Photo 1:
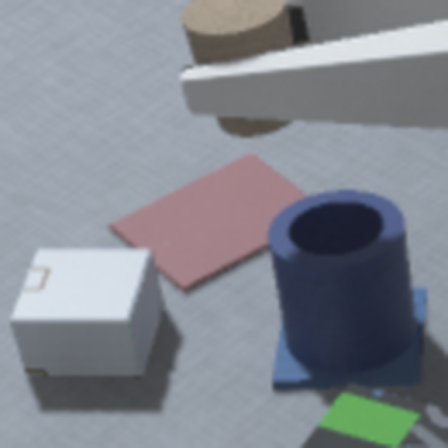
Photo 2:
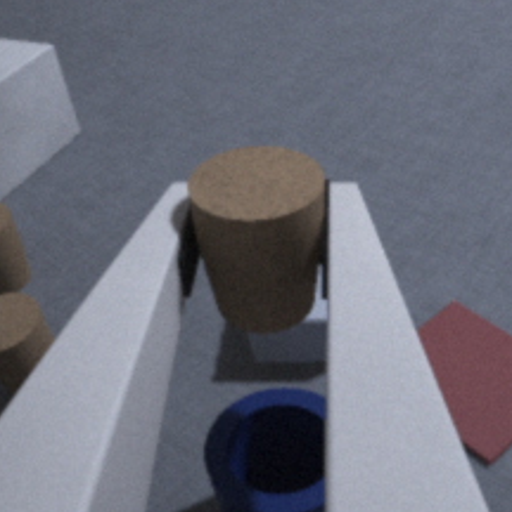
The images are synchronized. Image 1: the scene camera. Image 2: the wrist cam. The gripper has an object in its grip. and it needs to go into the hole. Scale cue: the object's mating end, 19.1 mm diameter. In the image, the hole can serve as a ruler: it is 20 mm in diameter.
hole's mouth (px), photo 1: (336, 227)
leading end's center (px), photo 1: (259, 116)
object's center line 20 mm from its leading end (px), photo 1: (237, 25)
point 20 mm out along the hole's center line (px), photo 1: (324, 144)
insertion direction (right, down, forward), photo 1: [0.05, 0.77, 0.63]
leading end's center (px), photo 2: (265, 299)
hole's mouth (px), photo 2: (280, 447)
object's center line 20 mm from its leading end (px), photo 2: (257, 200)
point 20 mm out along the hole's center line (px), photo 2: (269, 383)
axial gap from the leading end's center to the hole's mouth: 27.4 mm
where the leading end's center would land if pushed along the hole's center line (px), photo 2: (280, 396)
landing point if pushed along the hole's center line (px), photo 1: (278, 231)
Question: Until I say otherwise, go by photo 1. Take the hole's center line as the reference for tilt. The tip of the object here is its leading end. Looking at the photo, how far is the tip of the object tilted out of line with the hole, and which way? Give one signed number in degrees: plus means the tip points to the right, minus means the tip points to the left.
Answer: 4°
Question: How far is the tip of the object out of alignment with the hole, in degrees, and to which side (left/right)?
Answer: 4 degrees, right
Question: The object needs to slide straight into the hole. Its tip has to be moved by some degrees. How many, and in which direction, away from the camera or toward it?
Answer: 2 degrees, away from the camera.
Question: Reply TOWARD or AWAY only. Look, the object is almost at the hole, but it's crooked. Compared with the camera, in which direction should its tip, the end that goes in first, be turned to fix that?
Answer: AWAY
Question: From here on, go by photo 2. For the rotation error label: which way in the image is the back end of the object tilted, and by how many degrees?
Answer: Right, 2°
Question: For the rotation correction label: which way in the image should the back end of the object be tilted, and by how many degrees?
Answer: Left, 2°
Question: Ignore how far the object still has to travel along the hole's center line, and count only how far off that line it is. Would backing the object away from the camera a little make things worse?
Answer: Yes
